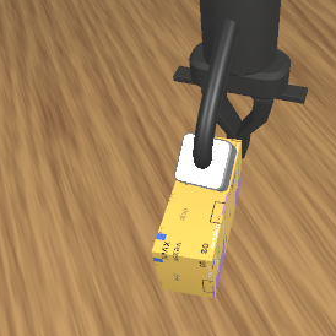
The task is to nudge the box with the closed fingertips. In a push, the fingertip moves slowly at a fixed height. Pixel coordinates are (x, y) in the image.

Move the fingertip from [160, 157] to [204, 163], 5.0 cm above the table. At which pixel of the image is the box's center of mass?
[203, 212]

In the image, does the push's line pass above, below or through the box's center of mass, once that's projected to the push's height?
Above it

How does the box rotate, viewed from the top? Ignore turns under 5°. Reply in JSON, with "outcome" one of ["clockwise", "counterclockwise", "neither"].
{"outcome": "clockwise"}
